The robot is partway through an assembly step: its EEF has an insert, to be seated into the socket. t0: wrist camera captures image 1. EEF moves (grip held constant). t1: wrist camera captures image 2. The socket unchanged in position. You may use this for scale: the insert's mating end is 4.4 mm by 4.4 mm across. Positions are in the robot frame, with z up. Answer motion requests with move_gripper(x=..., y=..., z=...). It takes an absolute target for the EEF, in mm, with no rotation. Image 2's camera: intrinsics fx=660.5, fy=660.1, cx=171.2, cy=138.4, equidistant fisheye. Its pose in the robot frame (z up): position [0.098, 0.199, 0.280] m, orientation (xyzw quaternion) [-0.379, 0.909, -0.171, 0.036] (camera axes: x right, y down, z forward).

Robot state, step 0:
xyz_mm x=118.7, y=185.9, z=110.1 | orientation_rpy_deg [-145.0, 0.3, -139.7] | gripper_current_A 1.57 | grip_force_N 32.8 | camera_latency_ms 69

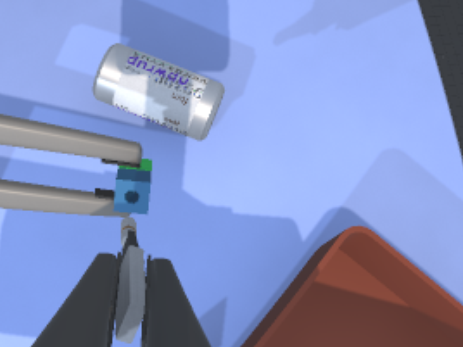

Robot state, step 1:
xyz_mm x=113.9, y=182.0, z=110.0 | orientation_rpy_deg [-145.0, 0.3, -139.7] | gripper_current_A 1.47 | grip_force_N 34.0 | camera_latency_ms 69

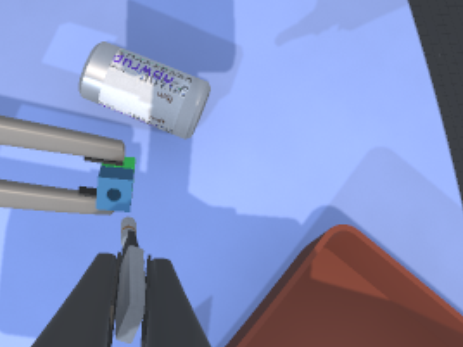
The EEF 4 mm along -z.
move_gripper(x=113.9, y=182.0, z=106.0)
